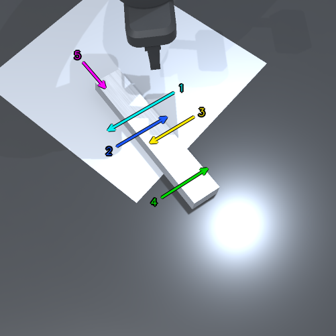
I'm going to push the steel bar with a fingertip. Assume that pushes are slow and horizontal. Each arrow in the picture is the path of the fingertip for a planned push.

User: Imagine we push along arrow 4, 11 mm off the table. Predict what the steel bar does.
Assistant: It slides, and turns counterclockwise by about 25° (seen from above).

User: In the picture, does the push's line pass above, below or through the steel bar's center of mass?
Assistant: Below it

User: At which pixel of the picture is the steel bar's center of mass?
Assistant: (153, 135)

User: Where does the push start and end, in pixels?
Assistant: From (161, 197) to (206, 168)
